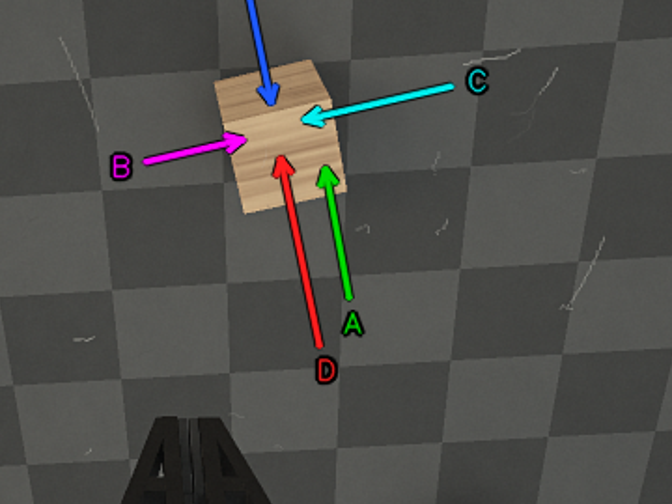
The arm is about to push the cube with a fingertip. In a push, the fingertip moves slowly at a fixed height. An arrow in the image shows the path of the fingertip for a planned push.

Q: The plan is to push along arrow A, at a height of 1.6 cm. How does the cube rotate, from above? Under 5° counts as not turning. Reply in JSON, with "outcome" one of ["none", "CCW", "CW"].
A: {"outcome": "CCW"}
